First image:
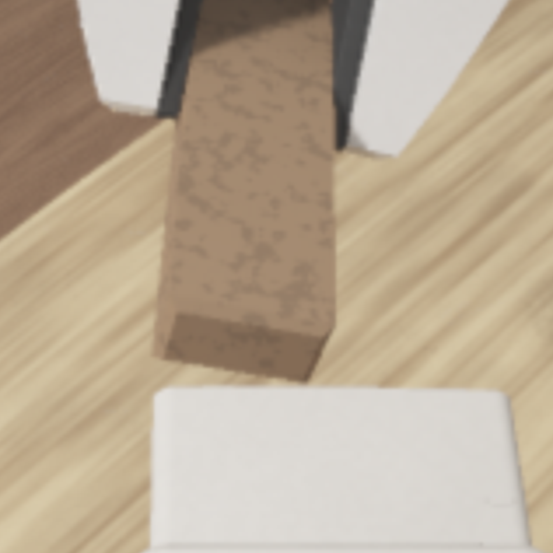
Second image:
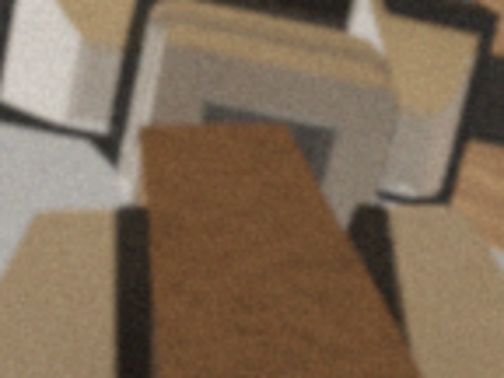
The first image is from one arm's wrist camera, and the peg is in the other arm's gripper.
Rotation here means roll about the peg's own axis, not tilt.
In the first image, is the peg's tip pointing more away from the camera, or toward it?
toward
